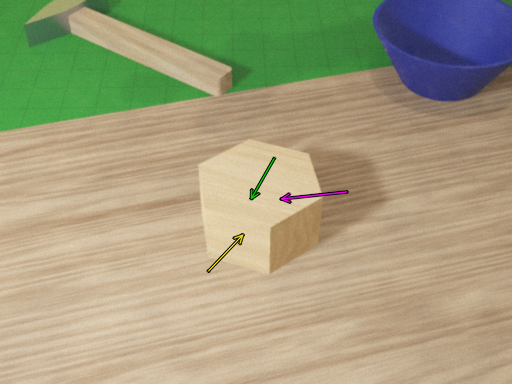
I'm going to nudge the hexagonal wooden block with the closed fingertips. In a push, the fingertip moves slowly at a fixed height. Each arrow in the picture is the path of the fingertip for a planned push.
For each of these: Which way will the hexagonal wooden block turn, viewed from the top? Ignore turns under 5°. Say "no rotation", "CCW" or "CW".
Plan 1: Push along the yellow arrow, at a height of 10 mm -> no rotation
